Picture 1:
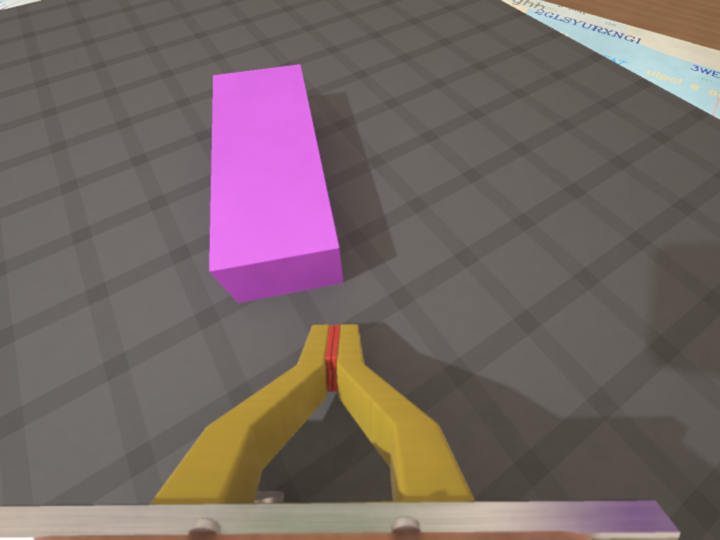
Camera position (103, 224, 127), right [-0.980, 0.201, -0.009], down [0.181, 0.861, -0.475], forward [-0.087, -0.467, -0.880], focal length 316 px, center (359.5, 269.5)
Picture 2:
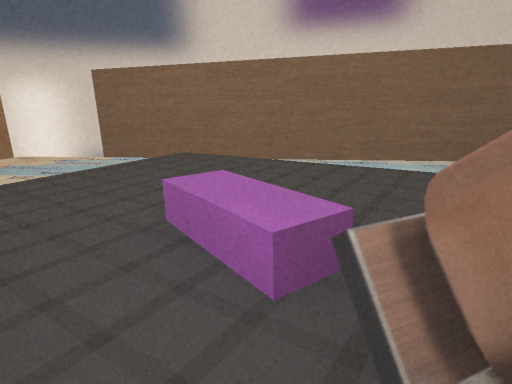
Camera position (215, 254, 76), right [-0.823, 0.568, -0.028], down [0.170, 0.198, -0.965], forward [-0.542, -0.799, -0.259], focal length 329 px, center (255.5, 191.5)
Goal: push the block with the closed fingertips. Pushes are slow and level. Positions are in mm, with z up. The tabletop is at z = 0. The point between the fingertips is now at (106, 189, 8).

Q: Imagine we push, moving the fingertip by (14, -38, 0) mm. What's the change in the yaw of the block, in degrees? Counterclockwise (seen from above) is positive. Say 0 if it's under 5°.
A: 0

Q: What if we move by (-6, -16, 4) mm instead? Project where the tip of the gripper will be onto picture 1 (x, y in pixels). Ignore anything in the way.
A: (343, 296)

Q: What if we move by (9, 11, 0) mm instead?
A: (315, 375)

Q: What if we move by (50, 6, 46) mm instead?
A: (110, 355)
